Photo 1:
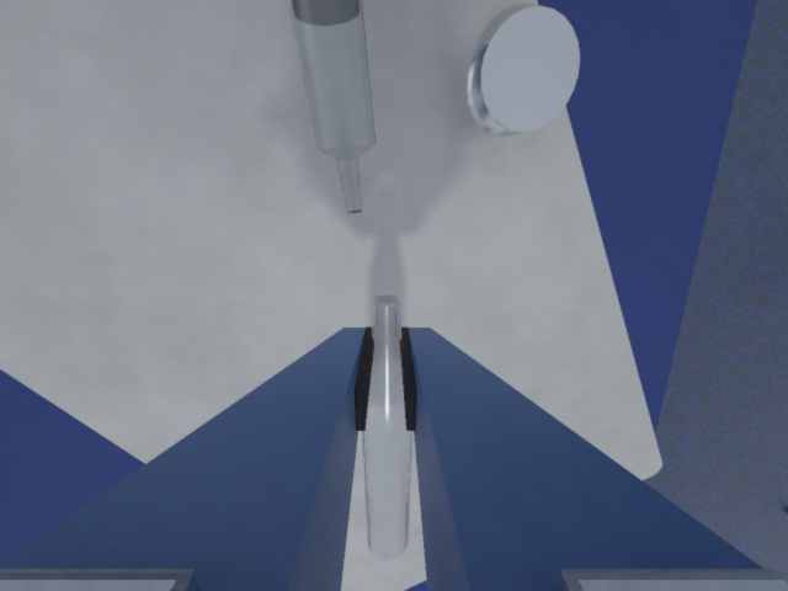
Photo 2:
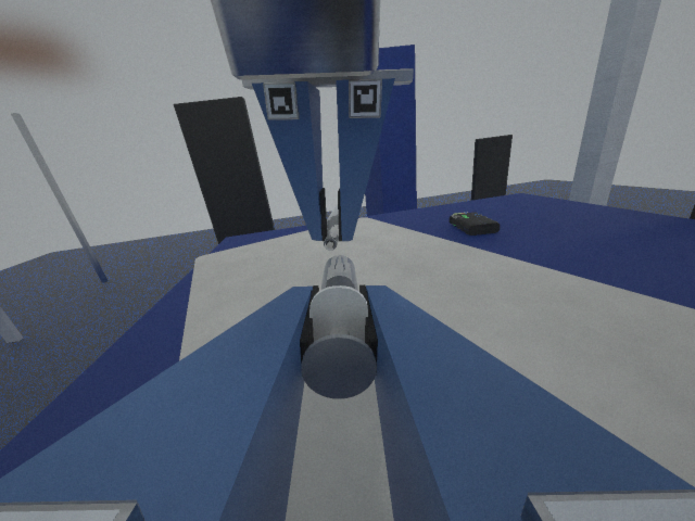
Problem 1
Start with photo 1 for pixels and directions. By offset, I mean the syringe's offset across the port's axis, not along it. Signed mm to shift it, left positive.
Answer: -9.1 mm
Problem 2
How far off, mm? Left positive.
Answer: 9.1 mm
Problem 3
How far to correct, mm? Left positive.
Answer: -9.1 mm
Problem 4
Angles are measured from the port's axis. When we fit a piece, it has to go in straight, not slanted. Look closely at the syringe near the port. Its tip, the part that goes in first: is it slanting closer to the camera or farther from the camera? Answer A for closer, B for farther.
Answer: B
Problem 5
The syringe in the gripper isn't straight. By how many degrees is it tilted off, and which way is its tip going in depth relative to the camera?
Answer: 3°, tip away from the camera
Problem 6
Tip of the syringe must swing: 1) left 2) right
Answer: 1
